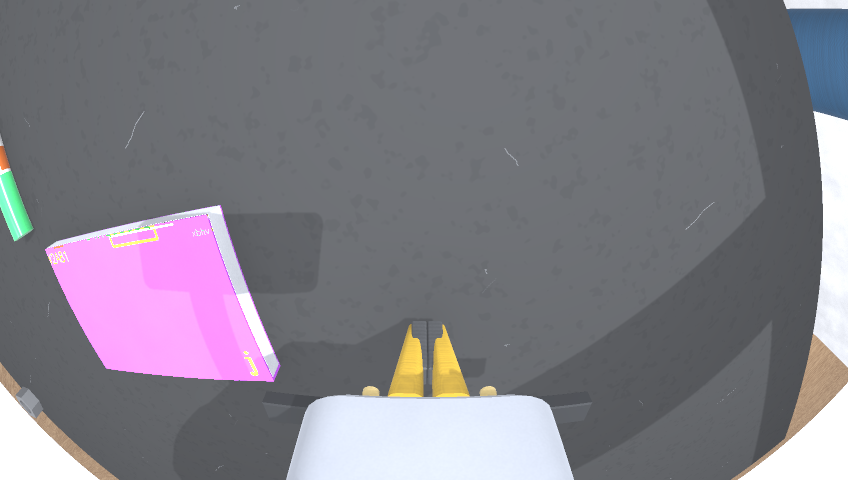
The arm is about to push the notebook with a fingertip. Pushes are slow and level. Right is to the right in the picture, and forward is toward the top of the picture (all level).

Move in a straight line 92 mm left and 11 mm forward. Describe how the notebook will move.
It slides along with almost no turn.
